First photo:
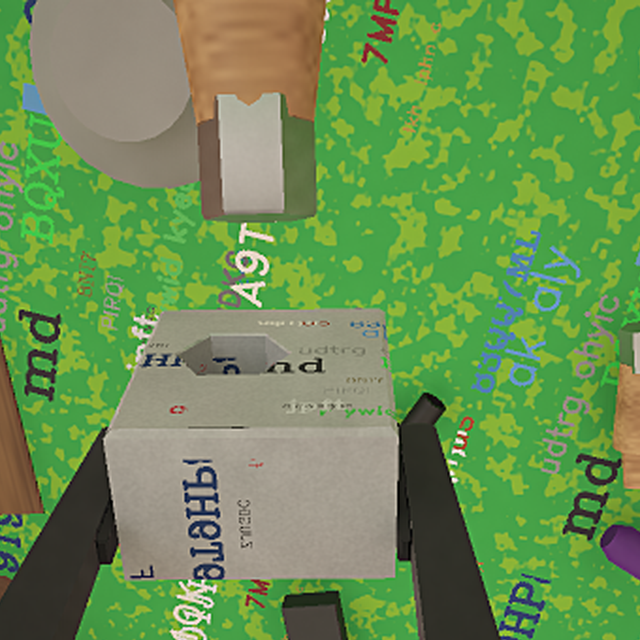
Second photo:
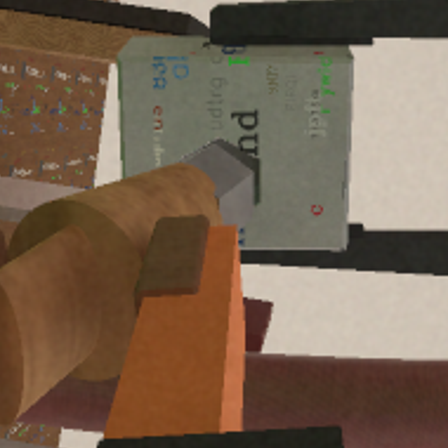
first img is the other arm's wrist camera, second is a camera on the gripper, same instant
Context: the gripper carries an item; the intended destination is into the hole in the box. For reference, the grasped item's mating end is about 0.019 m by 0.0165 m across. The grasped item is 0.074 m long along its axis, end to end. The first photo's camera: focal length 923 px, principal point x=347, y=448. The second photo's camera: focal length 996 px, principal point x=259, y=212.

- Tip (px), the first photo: x=259, y=218
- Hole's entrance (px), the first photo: x=233, y=353
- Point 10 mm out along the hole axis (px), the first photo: x=229, y=299
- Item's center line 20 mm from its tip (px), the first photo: x=254, y=90
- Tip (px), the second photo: x=216, y=188
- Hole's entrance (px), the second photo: x=220, y=181
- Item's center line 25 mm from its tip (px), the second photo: x=160, y=230
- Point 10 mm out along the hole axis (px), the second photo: x=218, y=195
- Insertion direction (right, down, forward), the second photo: [0.00, -0.32, 0.95]
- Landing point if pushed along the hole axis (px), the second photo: x=221, y=155
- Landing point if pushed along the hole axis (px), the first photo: x=266, y=353

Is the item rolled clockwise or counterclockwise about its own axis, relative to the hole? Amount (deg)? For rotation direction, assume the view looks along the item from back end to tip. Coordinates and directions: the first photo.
1° clockwise

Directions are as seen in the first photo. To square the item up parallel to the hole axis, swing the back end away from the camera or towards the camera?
Towards

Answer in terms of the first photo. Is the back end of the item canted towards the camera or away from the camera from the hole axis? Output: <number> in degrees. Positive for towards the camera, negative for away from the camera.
-21

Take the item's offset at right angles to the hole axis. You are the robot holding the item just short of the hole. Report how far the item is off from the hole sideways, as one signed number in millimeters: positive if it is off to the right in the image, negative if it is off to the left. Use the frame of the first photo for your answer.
+5.9 mm

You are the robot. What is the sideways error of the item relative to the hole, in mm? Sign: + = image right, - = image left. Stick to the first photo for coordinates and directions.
+5.9 mm

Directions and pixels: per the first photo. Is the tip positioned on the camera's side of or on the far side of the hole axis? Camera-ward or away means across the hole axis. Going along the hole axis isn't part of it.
Camera's side

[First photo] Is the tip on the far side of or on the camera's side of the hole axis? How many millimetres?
0.9 mm to the camera's side
